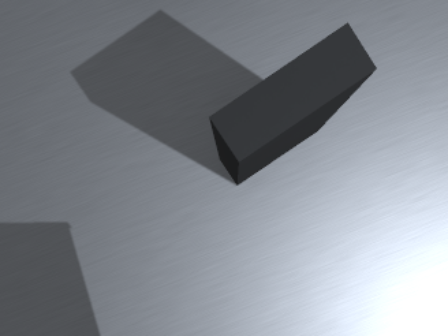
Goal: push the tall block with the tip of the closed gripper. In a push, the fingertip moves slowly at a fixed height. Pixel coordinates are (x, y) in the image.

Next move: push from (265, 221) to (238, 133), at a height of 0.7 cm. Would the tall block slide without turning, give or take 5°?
No.
